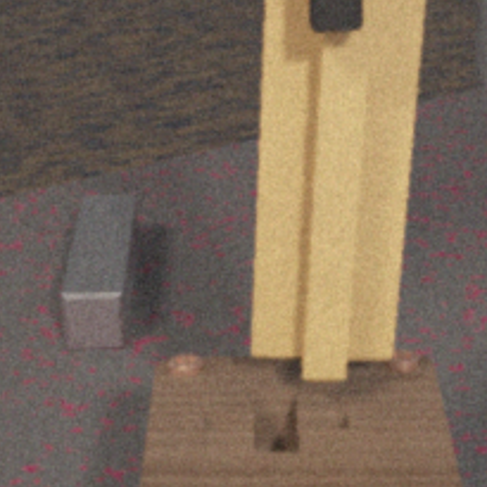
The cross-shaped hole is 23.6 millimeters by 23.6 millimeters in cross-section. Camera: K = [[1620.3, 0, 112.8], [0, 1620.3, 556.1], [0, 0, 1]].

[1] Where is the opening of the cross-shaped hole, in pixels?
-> (276, 420)
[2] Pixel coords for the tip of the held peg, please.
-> (320, 354)
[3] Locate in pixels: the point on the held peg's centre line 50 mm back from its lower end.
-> (340, 55)
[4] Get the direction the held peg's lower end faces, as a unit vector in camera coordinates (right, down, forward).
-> [0.01, 0.84, 0.54]
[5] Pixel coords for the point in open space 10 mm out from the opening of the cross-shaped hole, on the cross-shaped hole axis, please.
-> (275, 364)
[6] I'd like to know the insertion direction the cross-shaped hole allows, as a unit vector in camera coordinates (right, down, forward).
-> [0.06, 0.86, 0.50]
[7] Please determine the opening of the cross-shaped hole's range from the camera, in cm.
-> 27.0 cm
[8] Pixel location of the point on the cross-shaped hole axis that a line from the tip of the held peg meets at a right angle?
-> (275, 383)
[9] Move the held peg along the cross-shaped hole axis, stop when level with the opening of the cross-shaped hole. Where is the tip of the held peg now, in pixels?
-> (320, 390)
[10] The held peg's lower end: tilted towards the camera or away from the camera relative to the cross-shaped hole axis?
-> Away
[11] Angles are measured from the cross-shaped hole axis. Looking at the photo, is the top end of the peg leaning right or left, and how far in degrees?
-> Right, 3°
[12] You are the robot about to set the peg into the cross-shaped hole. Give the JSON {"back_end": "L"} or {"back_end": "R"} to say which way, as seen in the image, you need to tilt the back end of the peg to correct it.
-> {"back_end": "L"}
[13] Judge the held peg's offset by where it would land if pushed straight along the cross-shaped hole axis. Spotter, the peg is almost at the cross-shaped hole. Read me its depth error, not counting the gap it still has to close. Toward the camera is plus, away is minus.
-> -11.5 mm
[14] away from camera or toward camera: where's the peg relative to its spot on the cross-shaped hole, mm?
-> away from camera, 11.5 mm
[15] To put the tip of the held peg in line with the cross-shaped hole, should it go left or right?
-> Left
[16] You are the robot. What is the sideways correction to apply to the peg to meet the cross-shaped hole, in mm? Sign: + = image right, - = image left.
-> -7.4 mm
